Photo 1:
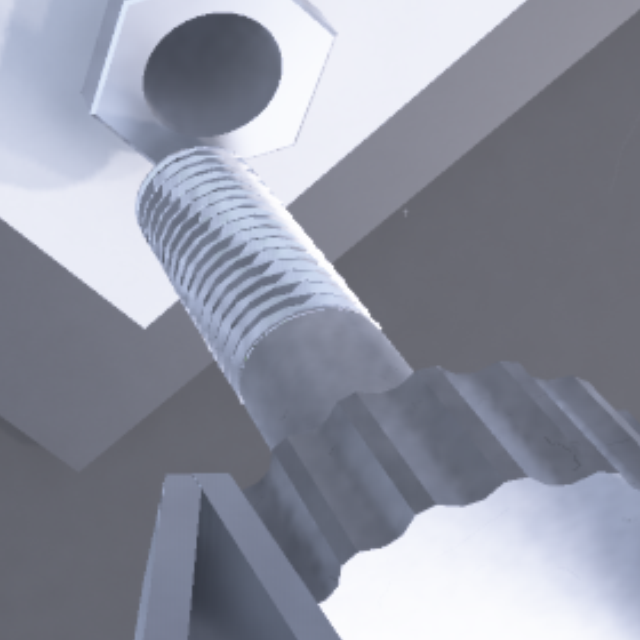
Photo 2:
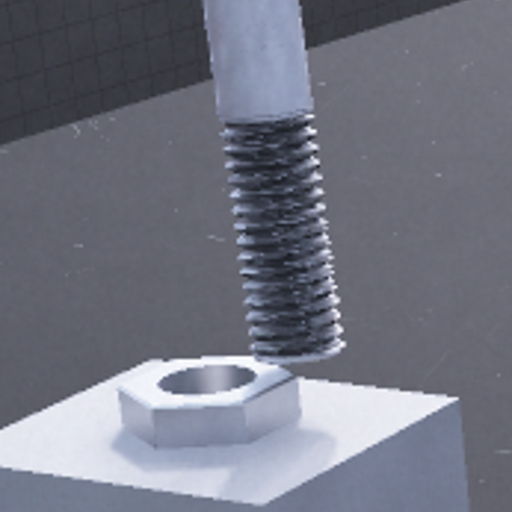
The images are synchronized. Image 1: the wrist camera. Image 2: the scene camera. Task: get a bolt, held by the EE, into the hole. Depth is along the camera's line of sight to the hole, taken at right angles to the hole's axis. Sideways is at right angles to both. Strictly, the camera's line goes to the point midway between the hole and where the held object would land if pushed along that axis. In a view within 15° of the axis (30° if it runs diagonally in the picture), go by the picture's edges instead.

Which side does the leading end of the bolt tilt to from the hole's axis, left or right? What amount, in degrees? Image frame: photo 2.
1.2 degrees right
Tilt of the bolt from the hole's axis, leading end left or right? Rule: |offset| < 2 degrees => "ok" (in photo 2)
ok
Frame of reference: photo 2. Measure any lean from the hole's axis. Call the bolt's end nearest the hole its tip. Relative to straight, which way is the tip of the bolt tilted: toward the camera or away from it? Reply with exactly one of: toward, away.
toward
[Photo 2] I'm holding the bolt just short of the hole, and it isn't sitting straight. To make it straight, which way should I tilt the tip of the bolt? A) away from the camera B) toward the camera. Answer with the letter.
A
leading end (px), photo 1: (194, 198)
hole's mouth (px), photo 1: (212, 76)
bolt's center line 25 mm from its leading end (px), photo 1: (287, 333)
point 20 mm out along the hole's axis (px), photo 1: (265, 171)
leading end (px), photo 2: (298, 354)
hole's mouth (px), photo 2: (207, 379)
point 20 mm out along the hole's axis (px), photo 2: (188, 226)
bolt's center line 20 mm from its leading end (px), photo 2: (277, 198)
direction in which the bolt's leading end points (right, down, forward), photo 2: [0.09, 0.94, 0.32]
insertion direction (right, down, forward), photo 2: [0.05, 0.91, 0.40]
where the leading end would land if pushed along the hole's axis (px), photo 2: (300, 370)
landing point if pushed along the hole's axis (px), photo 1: (189, 188)
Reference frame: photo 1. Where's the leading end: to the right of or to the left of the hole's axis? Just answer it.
left
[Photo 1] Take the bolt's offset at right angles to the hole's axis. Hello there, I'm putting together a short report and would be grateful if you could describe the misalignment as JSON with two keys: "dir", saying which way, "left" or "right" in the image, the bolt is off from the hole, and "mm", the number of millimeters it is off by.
{"dir": "left", "mm": 6}
